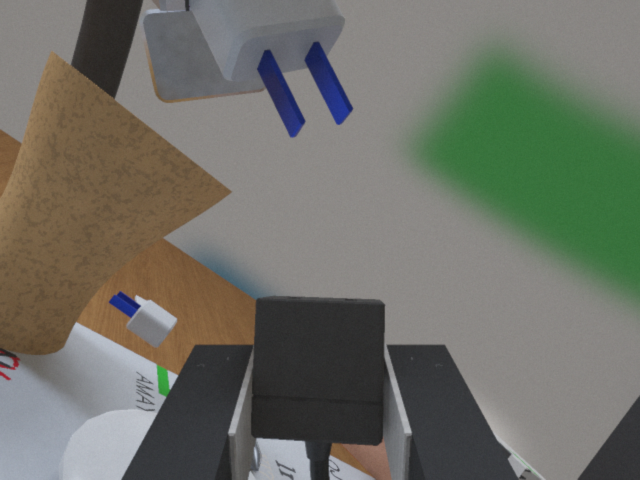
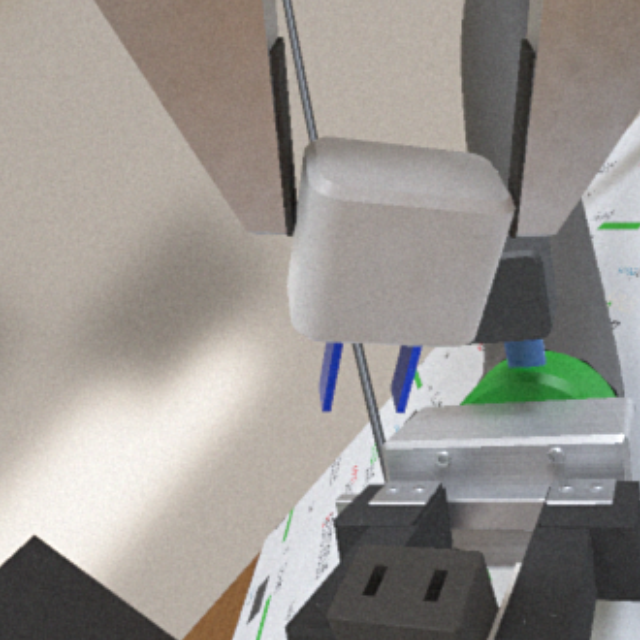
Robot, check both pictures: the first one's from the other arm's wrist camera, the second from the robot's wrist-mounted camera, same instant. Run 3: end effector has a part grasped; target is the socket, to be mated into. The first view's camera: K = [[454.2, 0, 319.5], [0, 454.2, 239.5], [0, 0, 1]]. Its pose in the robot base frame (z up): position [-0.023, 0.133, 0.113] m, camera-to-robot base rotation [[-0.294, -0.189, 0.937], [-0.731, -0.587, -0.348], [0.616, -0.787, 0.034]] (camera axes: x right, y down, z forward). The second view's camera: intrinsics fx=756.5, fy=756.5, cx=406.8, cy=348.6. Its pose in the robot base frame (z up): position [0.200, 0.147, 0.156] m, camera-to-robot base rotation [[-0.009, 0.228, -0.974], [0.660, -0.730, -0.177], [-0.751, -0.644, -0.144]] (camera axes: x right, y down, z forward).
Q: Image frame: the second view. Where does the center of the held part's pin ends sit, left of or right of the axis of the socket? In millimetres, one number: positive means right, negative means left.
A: 3.6
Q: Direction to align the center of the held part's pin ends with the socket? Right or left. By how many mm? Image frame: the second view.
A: left, 3.6 mm
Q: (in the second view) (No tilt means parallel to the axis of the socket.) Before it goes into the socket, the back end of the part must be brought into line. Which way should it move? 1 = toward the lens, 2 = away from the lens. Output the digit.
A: 2
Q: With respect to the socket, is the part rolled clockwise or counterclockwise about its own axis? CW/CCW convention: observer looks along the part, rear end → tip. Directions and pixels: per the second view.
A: counterclockwise
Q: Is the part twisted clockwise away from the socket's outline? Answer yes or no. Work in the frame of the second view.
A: No
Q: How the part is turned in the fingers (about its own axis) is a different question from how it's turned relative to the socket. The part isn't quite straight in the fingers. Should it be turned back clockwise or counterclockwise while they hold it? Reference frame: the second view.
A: It should be turned back clockwise, 10 degrees.
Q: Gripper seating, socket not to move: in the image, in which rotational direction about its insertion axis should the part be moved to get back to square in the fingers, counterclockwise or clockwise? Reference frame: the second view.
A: Clockwise
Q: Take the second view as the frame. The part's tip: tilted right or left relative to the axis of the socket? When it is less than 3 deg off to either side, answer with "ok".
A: left
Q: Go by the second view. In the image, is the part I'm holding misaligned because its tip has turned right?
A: No
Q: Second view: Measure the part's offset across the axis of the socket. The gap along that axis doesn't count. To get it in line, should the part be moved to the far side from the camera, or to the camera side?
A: To the camera side, 3.9 mm.
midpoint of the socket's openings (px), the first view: (322, 298)
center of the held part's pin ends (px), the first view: (322, 124)
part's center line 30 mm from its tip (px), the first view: (265, 11)
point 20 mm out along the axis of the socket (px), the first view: (325, 210)
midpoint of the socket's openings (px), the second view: (405, 582)
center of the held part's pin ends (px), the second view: (361, 401)
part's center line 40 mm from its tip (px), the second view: (406, 191)
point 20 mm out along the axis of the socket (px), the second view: (375, 503)
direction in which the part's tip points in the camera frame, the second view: [-0.20, 0.78, 0.60]
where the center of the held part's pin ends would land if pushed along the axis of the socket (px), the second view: (417, 562)
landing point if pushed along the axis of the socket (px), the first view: (317, 299)
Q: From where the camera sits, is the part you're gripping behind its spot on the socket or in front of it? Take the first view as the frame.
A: In front
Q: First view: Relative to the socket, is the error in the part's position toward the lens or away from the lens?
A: Toward the lens
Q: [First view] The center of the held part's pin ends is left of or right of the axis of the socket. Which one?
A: left
